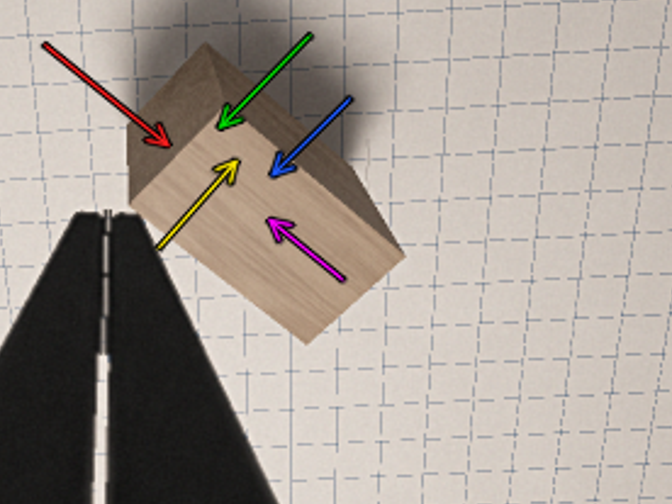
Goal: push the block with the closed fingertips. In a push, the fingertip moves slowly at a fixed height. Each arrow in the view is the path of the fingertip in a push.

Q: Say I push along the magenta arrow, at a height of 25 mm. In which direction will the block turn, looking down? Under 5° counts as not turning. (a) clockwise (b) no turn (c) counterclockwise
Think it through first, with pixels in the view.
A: The push goes from [342, 279] to [270, 220].
In the view, it goes mostly left.
The center of mass is at [252, 184]. Projected to the push's height, it's at [249, 174].
The push's line passes below the center of mass.
Pushing left, below the center of mass, turns it clockwise.
Answer: a
